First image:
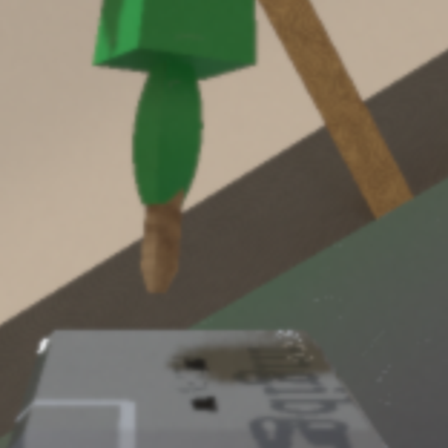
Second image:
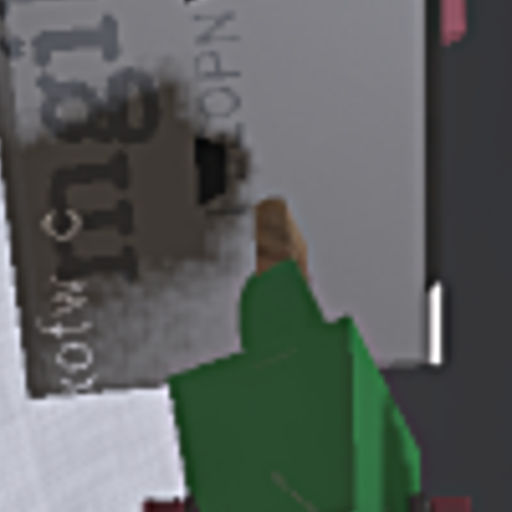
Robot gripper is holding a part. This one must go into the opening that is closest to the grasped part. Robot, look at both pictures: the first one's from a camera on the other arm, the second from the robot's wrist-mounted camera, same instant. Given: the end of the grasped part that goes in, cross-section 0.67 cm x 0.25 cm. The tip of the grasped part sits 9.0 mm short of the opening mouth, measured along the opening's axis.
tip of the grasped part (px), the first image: [155, 292]
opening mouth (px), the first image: [195, 364]
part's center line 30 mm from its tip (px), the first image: [174, 29]
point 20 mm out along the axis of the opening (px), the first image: [198, 198]
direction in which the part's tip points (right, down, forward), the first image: [-0.07, 0.98, 0.20]
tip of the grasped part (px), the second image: [280, 209]
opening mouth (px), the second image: [211, 170]
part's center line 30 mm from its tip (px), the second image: [298, 452]
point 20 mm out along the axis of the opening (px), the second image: [233, 281]
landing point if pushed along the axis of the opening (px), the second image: [269, 162]
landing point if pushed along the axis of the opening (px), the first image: [155, 365]

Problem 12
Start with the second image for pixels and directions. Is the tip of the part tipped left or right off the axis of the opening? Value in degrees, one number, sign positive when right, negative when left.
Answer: 5

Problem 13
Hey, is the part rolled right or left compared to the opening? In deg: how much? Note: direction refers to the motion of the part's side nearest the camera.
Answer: left, 21 degrees

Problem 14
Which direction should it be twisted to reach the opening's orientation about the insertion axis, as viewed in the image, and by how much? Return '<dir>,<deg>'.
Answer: clockwise,21

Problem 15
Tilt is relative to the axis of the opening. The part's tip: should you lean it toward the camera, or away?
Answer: away

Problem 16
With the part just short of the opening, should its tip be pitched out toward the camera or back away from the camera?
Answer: Back away from the camera
